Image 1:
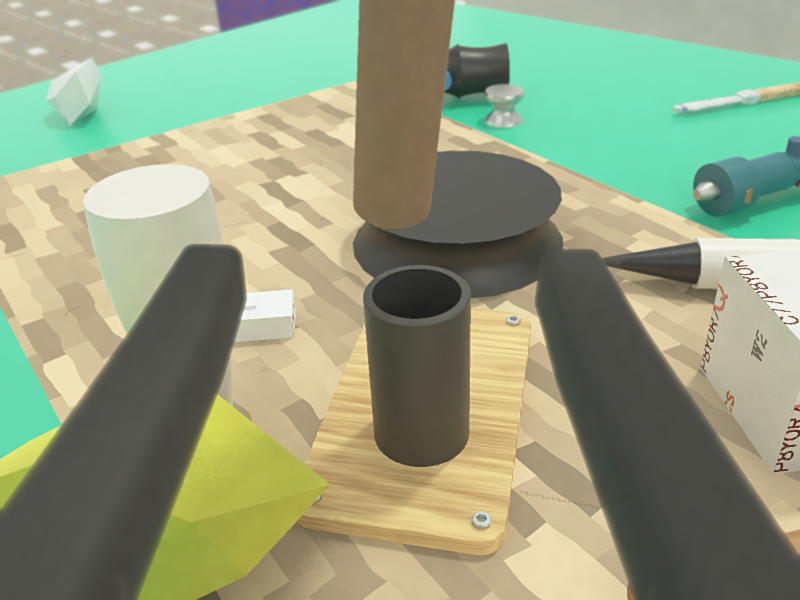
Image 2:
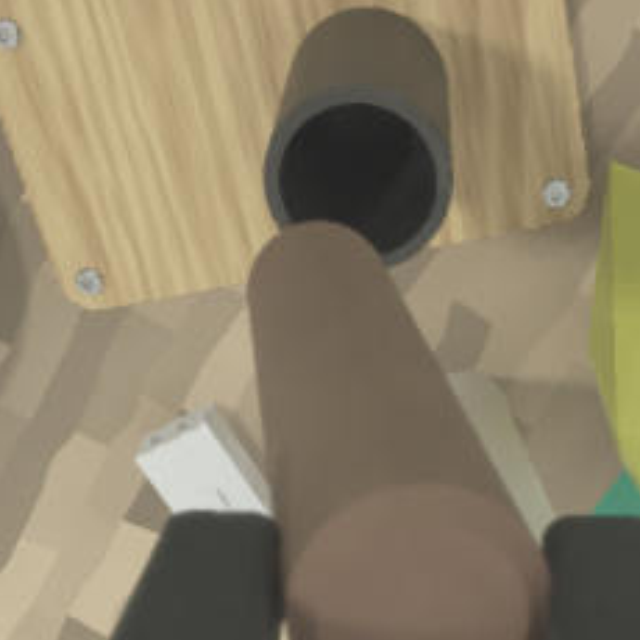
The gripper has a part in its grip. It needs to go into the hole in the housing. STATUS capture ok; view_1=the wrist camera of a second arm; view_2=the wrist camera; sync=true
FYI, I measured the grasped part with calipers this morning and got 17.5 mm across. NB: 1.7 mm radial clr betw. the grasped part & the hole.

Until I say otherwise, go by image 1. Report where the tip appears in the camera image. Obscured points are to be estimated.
[391, 210]
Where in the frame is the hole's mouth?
[416, 292]
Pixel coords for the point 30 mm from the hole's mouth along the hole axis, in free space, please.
[412, 173]
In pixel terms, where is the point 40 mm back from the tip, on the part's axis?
[403, 45]
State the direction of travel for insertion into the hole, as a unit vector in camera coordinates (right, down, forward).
[0.05, 0.84, 0.54]
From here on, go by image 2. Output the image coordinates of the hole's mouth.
[358, 183]
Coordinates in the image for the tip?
[317, 289]
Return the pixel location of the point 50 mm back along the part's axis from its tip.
[354, 405]
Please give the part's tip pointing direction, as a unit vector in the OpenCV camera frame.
[-0.13, -0.40, 0.91]
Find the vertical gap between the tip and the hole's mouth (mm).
18 mm
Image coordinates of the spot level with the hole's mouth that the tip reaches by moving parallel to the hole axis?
[325, 238]
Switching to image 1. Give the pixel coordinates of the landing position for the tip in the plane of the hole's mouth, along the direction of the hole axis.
[394, 276]
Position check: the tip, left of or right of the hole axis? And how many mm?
left, 5 mm
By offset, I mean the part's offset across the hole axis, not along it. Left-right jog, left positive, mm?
-5 mm
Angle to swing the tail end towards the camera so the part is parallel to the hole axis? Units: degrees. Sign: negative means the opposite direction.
-11
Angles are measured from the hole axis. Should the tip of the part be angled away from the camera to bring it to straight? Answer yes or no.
no
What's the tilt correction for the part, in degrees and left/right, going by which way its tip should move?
6° right
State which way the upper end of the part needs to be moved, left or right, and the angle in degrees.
Left, 6 degrees
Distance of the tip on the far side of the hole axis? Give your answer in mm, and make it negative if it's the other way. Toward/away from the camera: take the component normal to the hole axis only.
+7
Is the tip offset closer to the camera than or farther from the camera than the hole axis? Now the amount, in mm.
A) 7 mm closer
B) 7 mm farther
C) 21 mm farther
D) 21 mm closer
B
